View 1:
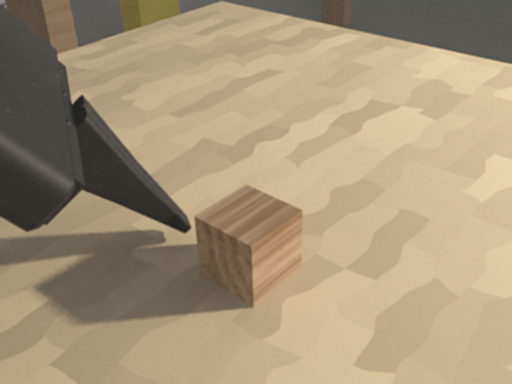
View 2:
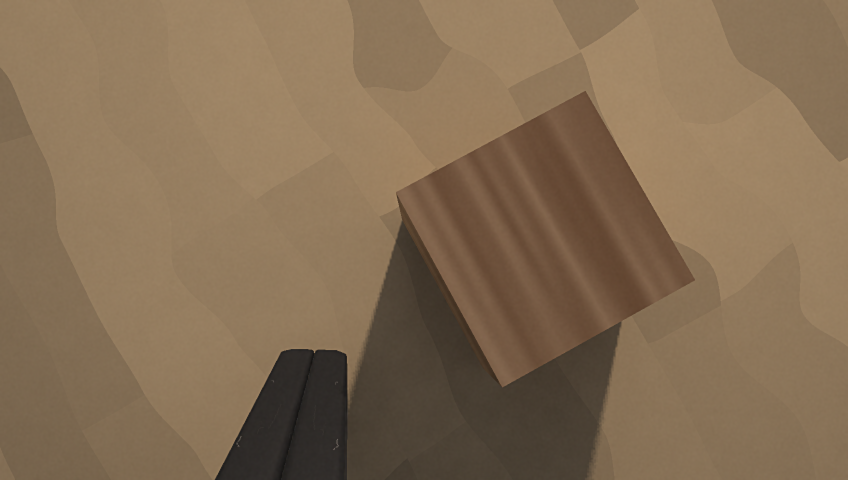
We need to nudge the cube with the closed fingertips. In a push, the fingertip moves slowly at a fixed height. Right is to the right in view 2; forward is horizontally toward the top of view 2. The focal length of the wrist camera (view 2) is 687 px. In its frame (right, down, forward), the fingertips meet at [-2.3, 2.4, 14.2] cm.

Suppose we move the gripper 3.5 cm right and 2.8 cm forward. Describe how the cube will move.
It slides, and turns clockwise by about 20° (seen from above).
